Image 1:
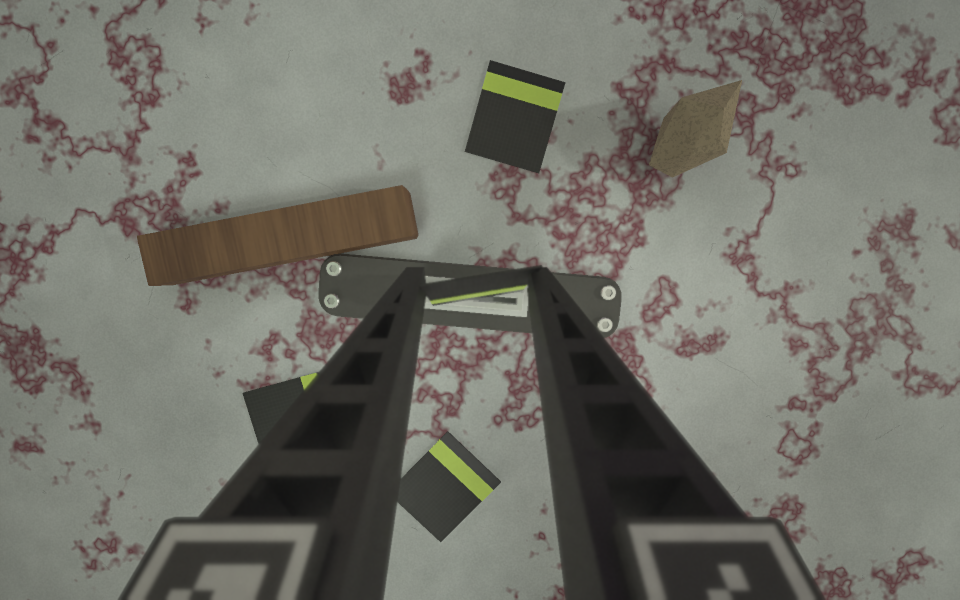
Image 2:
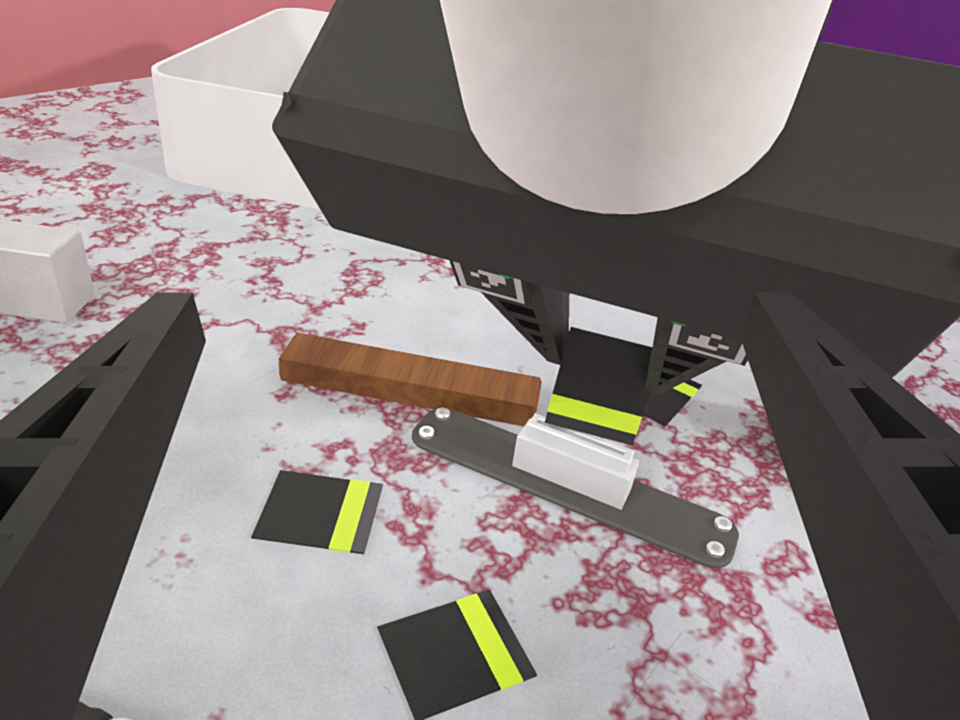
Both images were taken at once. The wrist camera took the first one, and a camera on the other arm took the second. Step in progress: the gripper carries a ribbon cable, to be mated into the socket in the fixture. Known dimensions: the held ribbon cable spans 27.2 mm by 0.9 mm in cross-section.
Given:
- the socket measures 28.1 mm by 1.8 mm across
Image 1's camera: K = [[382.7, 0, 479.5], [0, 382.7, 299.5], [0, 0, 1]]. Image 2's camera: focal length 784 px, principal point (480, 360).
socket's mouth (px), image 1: (470, 297)
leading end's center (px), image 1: (477, 297)
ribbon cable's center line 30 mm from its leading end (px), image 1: (481, 277)
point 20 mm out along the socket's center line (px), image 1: (469, 301)
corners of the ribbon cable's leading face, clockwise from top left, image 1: (433, 302), (520, 288), (520, 291), (434, 305)
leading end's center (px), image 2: (588, 433)
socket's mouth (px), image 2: (580, 436)
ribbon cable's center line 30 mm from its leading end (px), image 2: (615, 344)
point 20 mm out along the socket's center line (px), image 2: (592, 384)
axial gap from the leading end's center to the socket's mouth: 2 mm
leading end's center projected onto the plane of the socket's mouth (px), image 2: (587, 438)
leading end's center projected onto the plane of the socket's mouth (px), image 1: (477, 296)
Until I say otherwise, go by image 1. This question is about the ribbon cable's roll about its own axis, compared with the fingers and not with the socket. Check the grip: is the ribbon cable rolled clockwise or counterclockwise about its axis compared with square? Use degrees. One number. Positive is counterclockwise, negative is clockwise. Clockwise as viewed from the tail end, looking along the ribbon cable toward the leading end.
9.6
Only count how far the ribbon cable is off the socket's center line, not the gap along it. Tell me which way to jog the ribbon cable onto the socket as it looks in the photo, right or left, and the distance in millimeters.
Left, 2 millimeters
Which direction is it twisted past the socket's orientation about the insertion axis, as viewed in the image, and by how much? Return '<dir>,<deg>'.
counterclockwise,14.4
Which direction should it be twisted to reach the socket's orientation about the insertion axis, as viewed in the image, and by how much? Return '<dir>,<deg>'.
clockwise,14.4
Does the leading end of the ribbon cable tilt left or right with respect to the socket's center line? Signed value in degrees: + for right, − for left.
-2.0
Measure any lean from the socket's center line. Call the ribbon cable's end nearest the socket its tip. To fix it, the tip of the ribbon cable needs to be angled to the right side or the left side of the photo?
It needs to be angled to the right side.
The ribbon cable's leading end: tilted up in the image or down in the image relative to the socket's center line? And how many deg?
down, 11.4°
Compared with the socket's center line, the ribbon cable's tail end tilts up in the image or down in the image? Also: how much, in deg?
up, 11.4°
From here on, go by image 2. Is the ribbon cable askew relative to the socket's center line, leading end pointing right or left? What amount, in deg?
left, 3.2°
